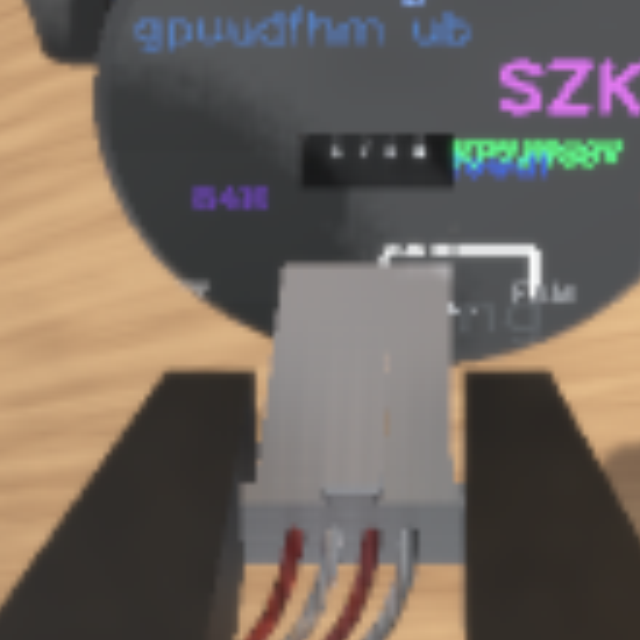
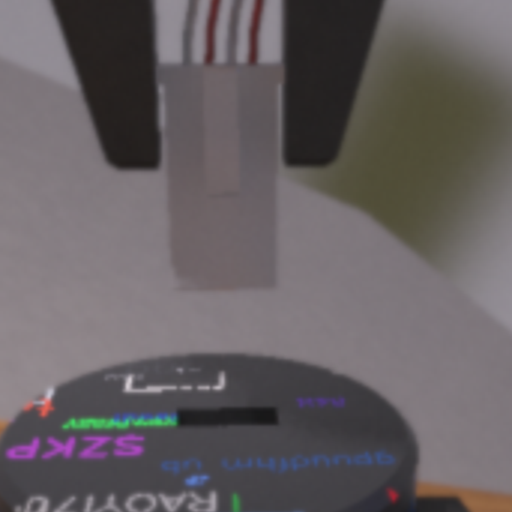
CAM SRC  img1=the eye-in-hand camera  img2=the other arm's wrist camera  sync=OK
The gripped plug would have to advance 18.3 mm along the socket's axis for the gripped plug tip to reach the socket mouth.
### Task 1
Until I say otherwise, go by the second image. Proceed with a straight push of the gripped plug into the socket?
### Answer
Yes. It's lined up and straight, so push it straight in.
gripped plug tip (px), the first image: (368, 289)
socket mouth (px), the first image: (377, 161)
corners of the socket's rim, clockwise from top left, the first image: (298, 134), (454, 135), (454, 188), (300, 188)
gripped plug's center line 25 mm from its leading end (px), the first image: (354, 517)
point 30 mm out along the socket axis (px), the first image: (362, 386)
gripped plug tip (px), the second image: (224, 284)
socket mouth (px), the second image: (227, 416)
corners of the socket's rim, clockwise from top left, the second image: (176, 409), (276, 406), (279, 424), (175, 427)
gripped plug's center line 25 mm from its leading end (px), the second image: (220, 78)
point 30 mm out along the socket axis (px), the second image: (222, 192)
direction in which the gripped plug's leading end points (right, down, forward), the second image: [0.01, 0.94, 0.35]
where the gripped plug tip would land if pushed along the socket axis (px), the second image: (227, 416)
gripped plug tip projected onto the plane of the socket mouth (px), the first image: (377, 161)
